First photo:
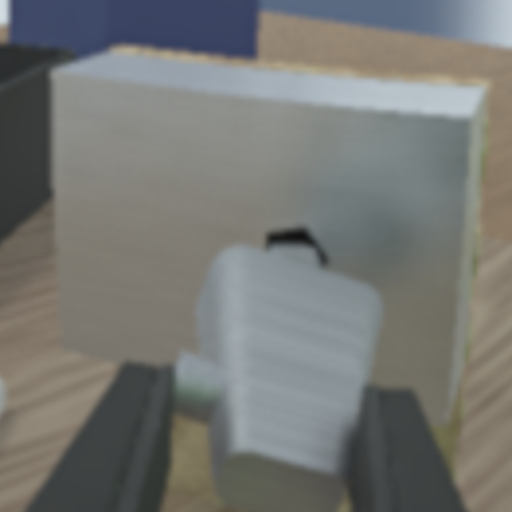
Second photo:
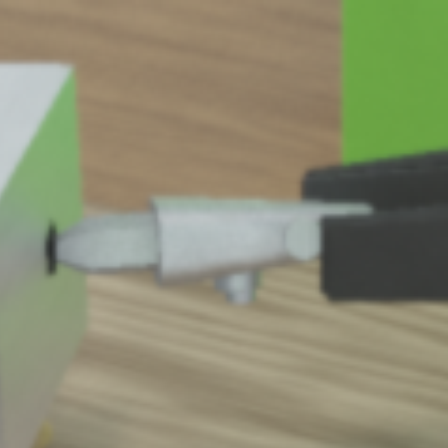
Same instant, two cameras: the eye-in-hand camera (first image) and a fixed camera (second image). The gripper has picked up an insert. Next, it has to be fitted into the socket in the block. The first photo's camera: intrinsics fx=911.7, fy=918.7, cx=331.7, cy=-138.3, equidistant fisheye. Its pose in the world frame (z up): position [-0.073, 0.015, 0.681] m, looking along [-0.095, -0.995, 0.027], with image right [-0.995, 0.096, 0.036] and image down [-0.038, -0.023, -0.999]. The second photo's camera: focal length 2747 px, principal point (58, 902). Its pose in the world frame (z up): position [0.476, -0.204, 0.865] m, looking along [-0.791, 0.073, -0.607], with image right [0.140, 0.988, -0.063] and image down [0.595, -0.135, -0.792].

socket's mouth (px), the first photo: (293, 256)
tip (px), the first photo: (292, 258)
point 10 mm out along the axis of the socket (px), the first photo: (276, 277)
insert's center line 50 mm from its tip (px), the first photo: (284, 406)
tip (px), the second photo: (56, 249)
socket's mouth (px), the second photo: (51, 249)
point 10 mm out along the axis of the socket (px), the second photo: (96, 251)
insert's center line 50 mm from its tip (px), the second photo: (284, 233)
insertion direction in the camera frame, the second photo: [-0.97, -0.08, 0.21]
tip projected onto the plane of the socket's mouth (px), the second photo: (51, 249)
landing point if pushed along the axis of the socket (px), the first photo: (293, 256)

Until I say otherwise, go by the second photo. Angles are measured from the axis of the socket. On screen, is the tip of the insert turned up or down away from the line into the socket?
down

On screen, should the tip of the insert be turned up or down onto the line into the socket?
up

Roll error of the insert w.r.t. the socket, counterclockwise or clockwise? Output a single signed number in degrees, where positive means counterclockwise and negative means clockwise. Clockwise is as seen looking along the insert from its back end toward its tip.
-18

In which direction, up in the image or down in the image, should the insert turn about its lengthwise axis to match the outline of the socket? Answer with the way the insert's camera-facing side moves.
down

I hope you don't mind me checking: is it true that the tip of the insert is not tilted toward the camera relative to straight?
No

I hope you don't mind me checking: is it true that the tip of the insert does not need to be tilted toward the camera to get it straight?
Yes

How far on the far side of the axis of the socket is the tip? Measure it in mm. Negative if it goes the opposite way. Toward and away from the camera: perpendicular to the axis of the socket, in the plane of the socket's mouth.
0.0

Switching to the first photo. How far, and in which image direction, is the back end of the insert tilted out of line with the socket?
16° to the right
